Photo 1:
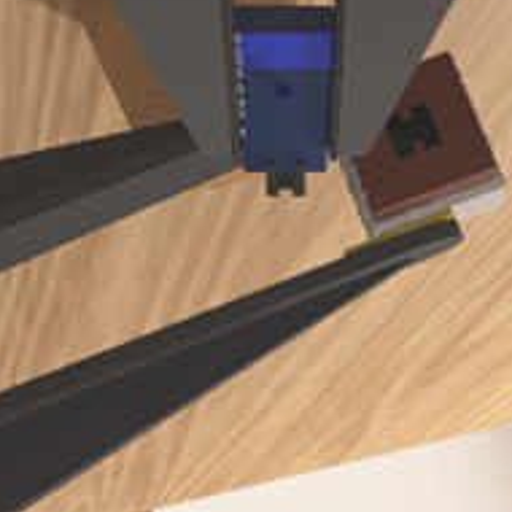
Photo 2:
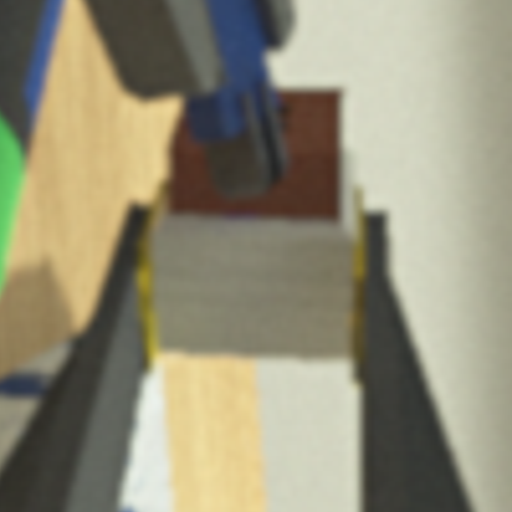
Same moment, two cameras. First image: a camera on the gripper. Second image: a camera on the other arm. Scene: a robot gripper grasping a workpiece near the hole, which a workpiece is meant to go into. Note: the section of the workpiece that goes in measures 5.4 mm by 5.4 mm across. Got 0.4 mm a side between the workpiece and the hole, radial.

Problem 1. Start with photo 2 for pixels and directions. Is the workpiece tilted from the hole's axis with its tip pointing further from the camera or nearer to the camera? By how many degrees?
Nearer, 13°
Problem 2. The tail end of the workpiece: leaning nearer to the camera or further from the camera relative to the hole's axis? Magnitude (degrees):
Further, 13°
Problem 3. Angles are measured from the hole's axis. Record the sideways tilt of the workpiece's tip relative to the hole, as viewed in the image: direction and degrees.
Right, 15°
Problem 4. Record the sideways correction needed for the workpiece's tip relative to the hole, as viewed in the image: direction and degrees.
Left, 15°
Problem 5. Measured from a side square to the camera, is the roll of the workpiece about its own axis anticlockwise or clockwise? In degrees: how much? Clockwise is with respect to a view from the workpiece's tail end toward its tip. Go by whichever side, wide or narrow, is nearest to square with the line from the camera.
Hard to tell from this view: somewhere between 59° clockwise and 18° clockwise. I'd look again from closer, or from another side.
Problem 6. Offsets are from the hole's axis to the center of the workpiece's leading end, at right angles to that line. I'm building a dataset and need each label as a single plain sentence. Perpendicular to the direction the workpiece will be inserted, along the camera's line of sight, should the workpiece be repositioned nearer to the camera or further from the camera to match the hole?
It should be repositioned further from the camera.
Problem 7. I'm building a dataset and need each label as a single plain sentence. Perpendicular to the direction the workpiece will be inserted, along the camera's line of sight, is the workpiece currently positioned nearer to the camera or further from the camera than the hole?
It is positioned nearer to the camera.
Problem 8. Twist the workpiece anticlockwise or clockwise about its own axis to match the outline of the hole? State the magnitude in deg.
Anticlockwise, 19°
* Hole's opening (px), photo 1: (412, 130)
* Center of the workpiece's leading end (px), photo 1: (285, 184)
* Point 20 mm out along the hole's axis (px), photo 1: (411, 89)
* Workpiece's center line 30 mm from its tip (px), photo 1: (284, 53)
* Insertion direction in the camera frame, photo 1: [0.09, 0.19, 0.98]
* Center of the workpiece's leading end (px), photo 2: (255, 190)
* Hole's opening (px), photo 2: (259, 116)
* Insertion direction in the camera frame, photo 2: [-0.03, 0.94, 0.33]
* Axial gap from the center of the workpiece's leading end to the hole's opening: 0.9 mm
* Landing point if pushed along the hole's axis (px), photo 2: (255, 198)
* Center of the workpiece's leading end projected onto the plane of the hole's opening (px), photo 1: (286, 185)
